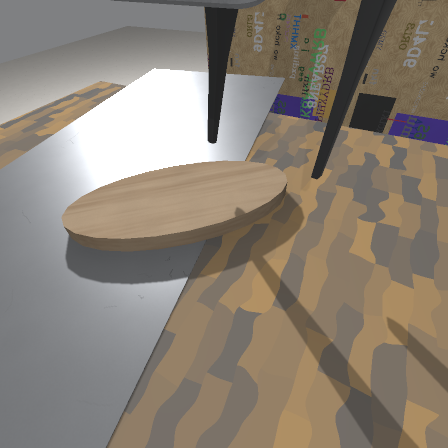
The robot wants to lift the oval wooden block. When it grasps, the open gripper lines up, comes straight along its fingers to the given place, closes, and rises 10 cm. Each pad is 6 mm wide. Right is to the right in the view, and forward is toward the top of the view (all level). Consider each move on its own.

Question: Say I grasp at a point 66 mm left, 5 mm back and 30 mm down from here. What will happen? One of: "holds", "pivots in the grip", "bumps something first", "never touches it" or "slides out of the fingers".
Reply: bumps something first

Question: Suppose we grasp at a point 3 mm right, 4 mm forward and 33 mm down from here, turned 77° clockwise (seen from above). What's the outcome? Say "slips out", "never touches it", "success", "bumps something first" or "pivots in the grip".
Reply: slips out

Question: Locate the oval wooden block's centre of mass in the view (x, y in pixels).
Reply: [181, 200]

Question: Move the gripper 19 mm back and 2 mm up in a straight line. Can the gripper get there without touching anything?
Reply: Yes
